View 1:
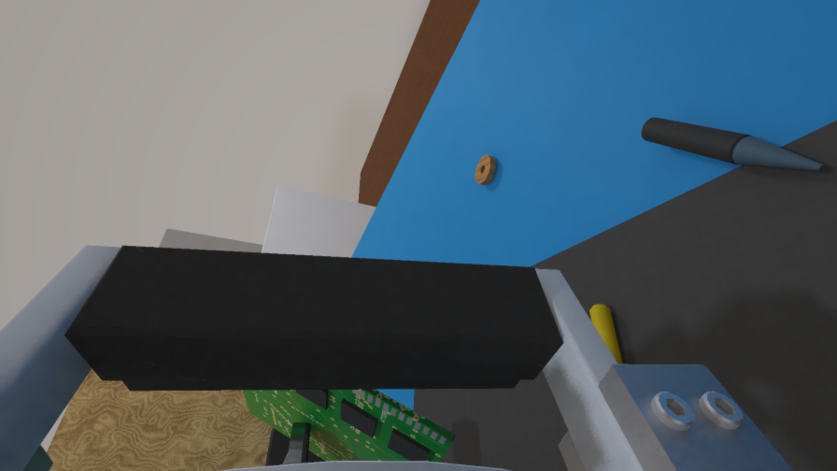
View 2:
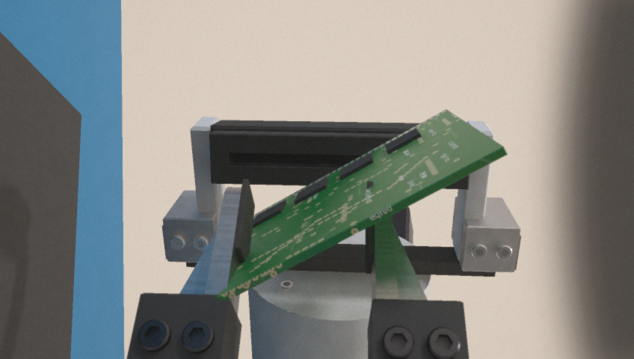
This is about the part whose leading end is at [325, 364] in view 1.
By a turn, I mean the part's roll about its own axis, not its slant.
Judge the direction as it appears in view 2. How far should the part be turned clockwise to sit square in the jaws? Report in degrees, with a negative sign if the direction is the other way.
30
